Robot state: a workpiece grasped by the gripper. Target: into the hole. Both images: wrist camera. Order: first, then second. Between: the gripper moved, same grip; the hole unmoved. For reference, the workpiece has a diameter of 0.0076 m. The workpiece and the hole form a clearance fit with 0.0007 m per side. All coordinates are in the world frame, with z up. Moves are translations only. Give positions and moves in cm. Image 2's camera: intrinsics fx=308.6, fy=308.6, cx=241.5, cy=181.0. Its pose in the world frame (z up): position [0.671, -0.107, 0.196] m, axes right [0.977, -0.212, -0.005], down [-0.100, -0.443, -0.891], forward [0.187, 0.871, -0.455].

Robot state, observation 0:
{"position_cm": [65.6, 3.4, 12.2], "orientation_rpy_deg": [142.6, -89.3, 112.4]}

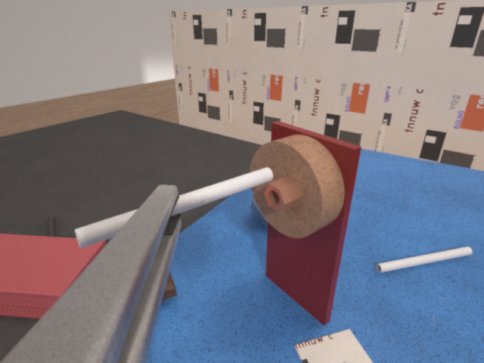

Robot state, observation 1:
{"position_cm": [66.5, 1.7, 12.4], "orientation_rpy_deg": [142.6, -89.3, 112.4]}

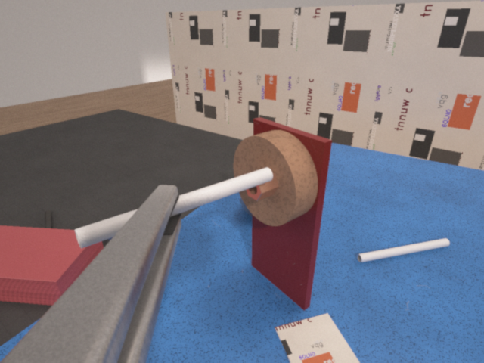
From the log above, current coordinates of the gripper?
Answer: [66.5, 1.7, 12.4]

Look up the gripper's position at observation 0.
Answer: [65.6, 3.4, 12.2]

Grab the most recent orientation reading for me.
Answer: [142.6, -89.3, 112.4]
